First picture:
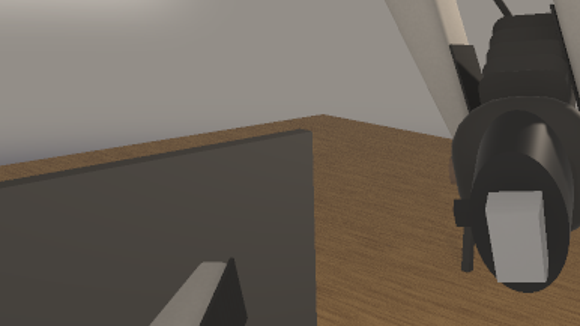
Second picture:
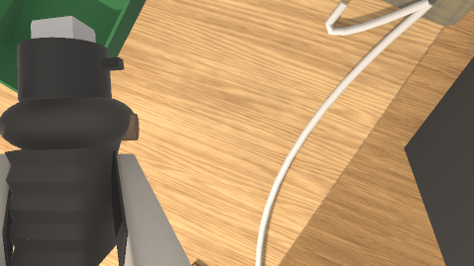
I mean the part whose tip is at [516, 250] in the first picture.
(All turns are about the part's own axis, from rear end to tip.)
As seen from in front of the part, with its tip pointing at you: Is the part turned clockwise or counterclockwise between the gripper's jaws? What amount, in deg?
19.2° clockwise

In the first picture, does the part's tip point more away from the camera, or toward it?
Toward

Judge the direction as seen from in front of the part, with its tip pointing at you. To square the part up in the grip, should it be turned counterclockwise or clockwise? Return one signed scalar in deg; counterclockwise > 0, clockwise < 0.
19.2
